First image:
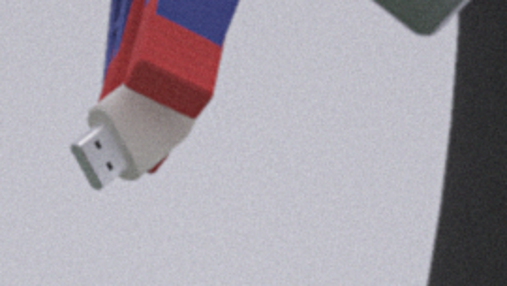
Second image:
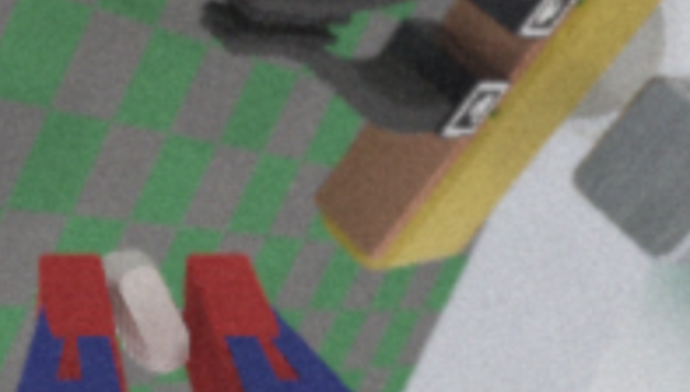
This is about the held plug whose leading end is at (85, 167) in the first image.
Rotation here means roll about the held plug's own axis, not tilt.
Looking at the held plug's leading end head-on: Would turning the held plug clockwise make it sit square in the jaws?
No
